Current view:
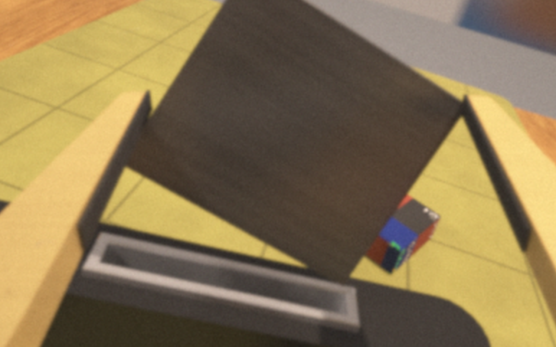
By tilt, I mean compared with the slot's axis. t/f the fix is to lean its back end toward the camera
true

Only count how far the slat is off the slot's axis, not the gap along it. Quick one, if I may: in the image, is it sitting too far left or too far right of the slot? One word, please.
left

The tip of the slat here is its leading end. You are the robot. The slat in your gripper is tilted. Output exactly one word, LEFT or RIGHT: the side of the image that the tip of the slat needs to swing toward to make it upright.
RIGHT

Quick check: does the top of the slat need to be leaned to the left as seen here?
Yes.

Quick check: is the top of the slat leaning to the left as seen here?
No.

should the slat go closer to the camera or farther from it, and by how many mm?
farther from the camera, 2.3 mm

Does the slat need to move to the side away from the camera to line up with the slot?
Yes
